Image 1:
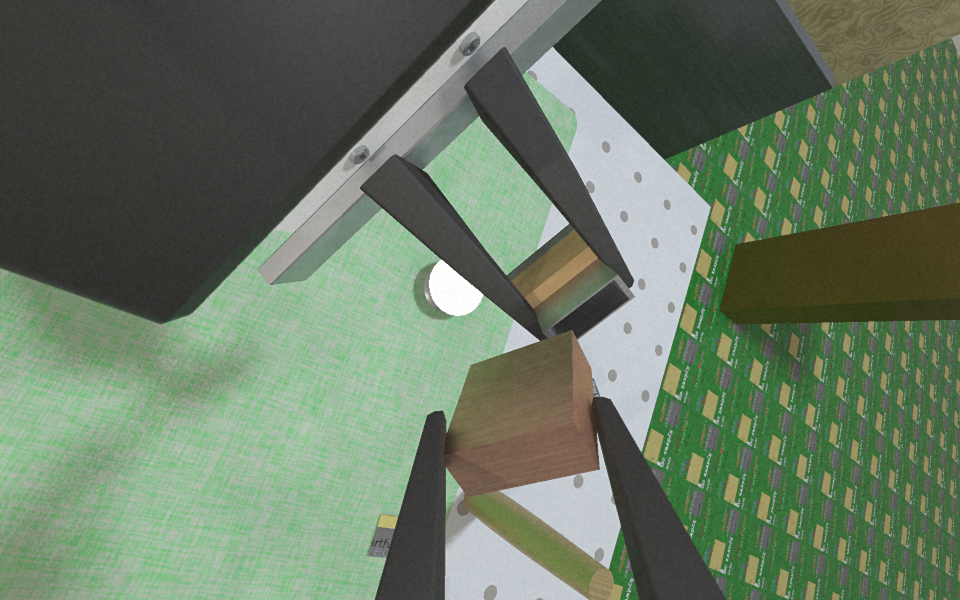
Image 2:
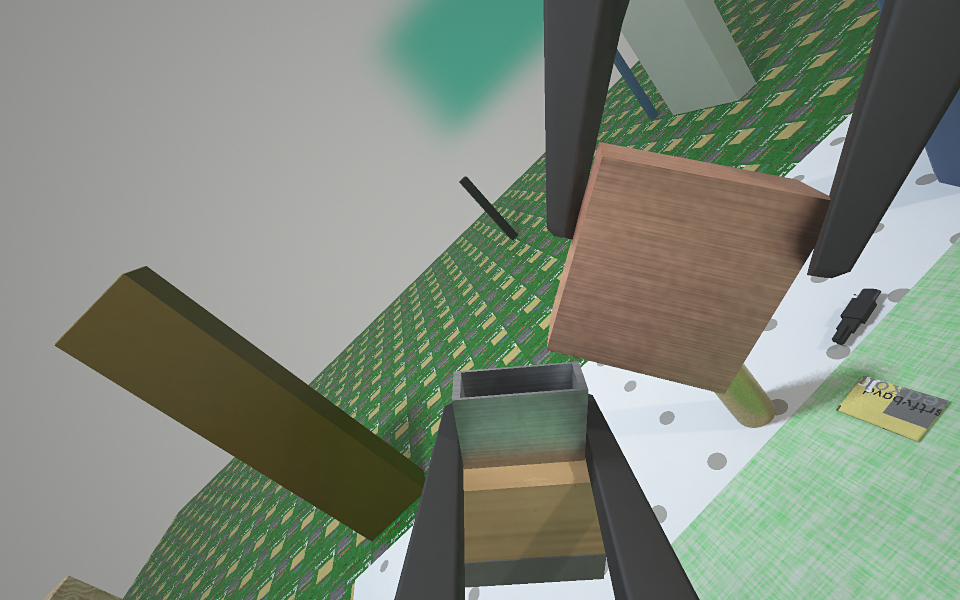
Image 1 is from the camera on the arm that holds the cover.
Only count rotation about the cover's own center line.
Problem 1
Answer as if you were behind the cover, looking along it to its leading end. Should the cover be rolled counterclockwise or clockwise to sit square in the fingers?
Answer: Clockwise
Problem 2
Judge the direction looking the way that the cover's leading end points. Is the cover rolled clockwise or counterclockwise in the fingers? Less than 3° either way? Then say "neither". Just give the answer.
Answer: Counterclockwise
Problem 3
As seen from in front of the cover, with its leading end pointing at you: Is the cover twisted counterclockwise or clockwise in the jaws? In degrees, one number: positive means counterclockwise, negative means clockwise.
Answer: -22.8
